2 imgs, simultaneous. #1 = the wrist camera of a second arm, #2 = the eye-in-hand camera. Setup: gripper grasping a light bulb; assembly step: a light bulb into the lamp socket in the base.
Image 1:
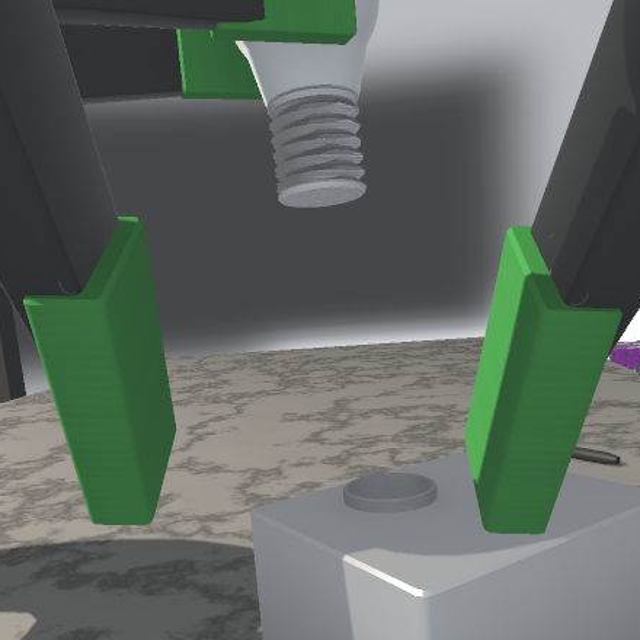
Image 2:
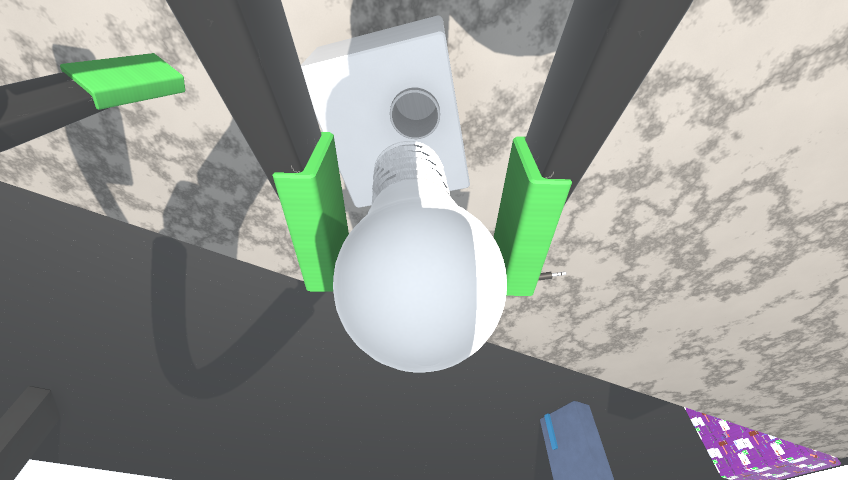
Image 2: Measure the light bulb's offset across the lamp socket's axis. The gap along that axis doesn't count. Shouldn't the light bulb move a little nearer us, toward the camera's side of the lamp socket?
No
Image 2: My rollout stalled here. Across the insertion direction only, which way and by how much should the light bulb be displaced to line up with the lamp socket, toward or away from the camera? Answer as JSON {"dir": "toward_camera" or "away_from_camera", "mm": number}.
{"dir": "away_from_camera", "mm": 15.3}
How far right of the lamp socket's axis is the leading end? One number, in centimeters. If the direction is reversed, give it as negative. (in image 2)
-0.12
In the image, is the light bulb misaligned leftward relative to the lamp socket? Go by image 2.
Yes
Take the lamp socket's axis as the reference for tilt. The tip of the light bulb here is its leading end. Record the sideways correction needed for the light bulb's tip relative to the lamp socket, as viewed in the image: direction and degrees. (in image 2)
Right, 6°
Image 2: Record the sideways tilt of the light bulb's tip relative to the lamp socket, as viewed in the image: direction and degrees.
Left, 6°
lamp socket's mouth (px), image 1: (389, 485)
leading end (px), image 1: (322, 197)
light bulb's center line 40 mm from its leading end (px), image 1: (307, 51)
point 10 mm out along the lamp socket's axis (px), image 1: (387, 454)
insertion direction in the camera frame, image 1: [0.08, 0.98, 0.19]
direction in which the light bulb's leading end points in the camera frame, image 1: [0.11, 0.99, 0.09]
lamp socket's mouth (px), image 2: (414, 116)
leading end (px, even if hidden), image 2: (408, 171)
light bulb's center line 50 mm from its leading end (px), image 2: (419, 271)
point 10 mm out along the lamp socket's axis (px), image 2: (414, 123)
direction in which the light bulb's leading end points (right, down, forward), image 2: [-0.09, -0.66, 0.75]
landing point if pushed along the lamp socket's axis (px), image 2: (414, 88)
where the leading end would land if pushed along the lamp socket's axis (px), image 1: (344, 493)
